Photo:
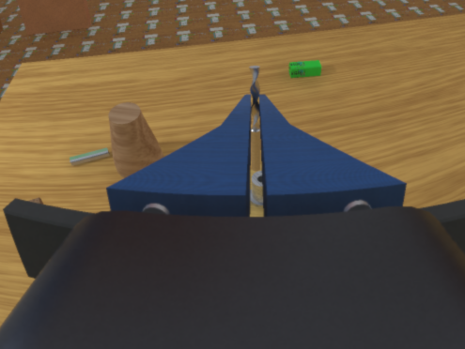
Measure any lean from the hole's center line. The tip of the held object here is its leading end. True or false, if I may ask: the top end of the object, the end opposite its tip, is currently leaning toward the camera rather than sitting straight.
False
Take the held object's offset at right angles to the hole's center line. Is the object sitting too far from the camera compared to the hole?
No
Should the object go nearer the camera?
No
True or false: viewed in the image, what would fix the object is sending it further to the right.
True
